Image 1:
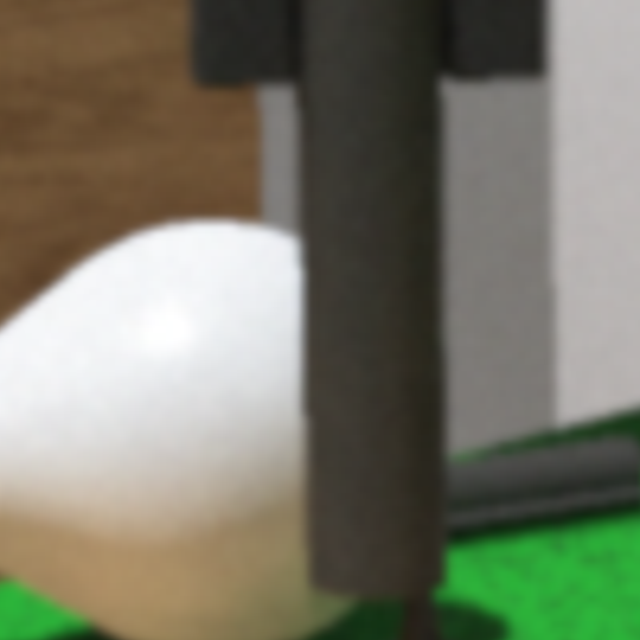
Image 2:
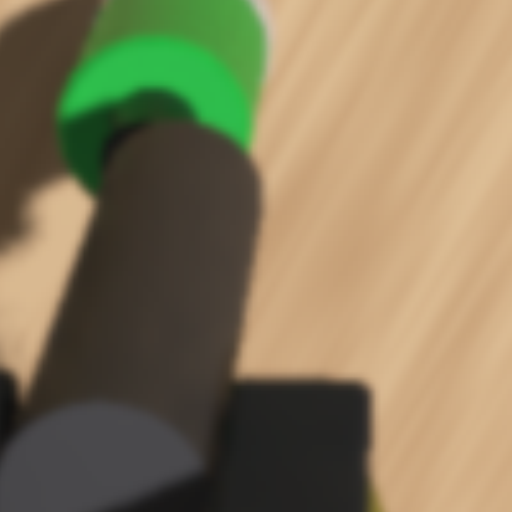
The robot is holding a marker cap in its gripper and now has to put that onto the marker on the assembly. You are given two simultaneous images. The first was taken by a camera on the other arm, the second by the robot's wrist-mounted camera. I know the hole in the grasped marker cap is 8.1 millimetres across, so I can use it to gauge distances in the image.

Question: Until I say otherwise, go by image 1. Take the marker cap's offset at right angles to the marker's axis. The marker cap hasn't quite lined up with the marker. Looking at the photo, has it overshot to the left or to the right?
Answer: It has overshot to the left.

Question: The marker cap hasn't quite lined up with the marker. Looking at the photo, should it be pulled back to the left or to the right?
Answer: It should be pulled back to the right.
